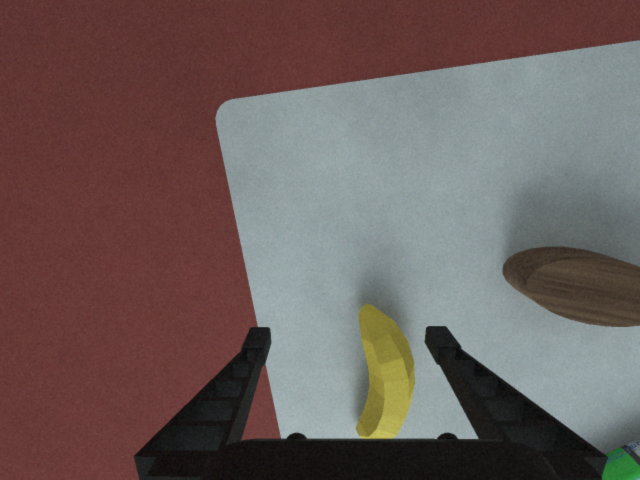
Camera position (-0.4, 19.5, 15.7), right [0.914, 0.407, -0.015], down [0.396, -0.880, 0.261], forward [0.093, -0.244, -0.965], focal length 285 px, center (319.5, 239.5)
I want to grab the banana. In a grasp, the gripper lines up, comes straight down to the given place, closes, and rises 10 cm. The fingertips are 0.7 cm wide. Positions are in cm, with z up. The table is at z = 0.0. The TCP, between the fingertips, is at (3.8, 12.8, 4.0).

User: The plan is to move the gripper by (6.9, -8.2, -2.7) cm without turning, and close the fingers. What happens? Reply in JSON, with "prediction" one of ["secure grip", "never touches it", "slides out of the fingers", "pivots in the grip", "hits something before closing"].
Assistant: {"prediction": "never touches it"}

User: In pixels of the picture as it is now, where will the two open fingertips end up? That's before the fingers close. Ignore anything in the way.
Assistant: (330, 450) and (441, 450)
